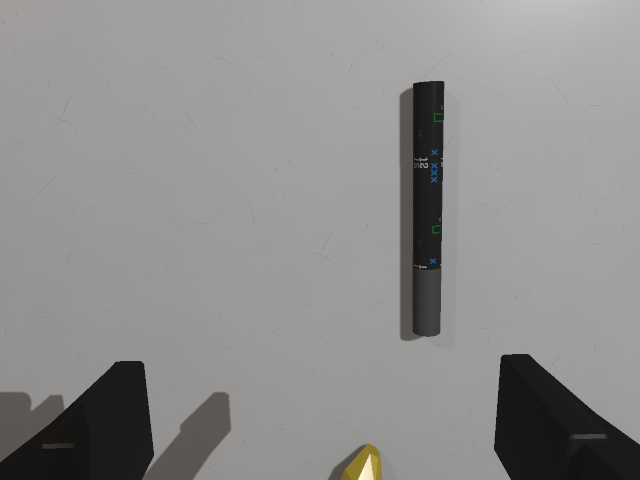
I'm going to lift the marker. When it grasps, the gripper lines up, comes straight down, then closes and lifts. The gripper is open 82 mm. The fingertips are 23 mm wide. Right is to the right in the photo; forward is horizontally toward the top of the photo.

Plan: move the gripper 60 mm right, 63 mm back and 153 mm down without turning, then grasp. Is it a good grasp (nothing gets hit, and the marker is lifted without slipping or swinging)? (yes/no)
no

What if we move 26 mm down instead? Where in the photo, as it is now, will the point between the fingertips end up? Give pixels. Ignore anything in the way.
[322, 355]

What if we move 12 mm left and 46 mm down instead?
[286, 327]
